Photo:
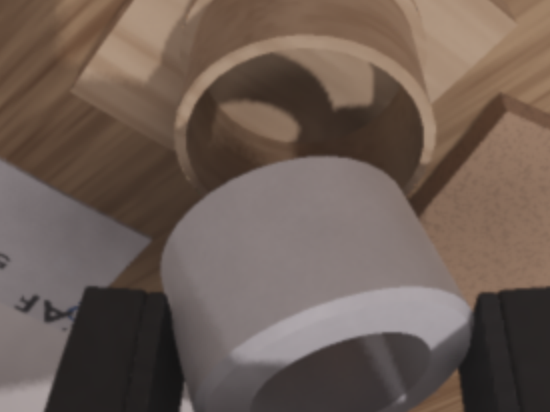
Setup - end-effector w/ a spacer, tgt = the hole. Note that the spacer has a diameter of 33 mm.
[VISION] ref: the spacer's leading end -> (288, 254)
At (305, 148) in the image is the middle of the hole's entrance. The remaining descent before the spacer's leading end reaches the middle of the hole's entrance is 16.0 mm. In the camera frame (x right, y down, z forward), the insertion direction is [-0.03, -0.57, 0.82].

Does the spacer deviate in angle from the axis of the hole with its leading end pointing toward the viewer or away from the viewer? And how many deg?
0°
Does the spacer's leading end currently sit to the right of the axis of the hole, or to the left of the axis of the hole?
Left
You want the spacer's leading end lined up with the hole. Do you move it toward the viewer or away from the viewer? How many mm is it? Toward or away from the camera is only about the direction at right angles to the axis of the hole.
4 mm toward
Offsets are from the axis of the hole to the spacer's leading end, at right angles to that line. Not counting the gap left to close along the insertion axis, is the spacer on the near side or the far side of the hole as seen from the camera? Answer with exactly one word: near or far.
far
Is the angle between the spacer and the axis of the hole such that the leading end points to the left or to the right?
Left
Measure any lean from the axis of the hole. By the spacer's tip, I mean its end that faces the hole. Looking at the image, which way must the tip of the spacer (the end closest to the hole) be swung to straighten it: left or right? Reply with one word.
right
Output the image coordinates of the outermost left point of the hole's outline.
(186, 148)
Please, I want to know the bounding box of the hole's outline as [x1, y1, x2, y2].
[186, 48, 423, 228]
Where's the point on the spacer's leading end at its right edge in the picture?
(406, 224)
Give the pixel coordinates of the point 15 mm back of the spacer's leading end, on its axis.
(326, 348)
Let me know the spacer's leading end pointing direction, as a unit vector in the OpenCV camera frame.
[-0.32, -0.55, 0.77]
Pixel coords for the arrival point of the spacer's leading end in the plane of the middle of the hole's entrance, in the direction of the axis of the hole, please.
(289, 169)
